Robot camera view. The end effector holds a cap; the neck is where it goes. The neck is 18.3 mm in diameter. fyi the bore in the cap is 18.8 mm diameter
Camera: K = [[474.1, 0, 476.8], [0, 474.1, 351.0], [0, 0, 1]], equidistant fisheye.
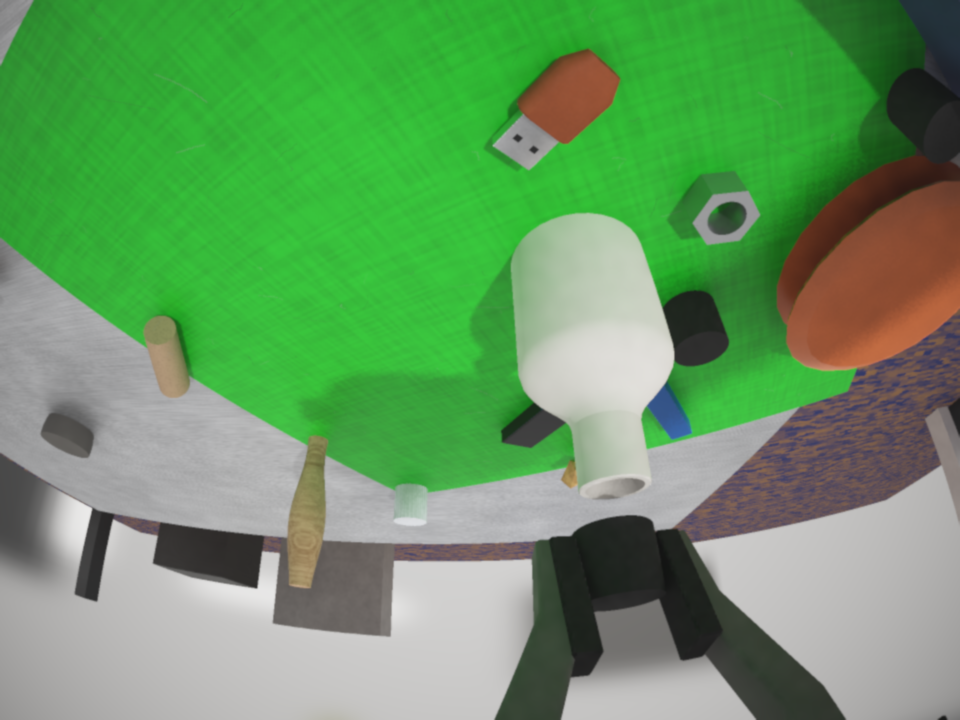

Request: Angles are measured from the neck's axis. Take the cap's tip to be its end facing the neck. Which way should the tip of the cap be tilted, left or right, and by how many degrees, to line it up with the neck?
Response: Right, 3 degrees
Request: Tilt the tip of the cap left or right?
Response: Right
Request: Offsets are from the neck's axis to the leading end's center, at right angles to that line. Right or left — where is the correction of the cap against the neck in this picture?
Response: Right
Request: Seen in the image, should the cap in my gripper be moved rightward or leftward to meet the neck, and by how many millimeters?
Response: Rightward, 2.1 mm
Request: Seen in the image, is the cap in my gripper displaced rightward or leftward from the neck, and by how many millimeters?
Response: Leftward, 2.1 mm
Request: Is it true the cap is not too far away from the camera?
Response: No
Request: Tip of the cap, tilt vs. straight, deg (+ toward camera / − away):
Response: -7°
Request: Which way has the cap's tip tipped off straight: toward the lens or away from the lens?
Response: Away from the lens, by 7°.
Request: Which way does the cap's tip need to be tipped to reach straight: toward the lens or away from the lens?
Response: Toward the lens, by 7°.
